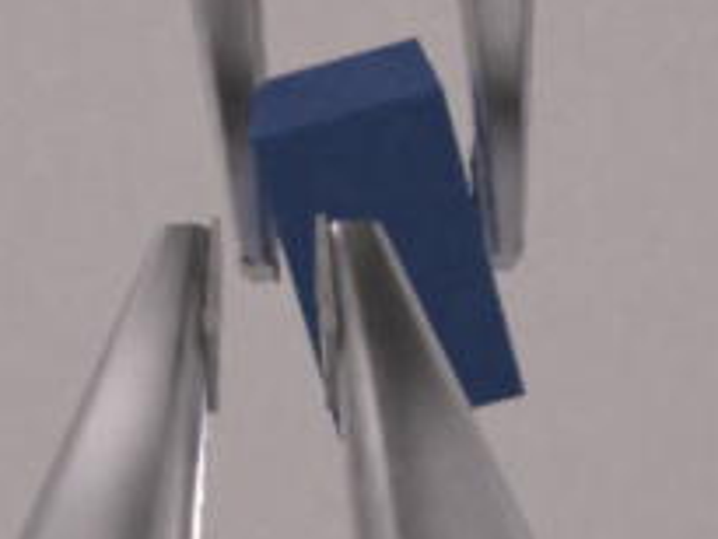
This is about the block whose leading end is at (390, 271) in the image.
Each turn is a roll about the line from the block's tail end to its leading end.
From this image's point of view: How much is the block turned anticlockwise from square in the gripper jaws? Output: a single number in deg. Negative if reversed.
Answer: 13.3
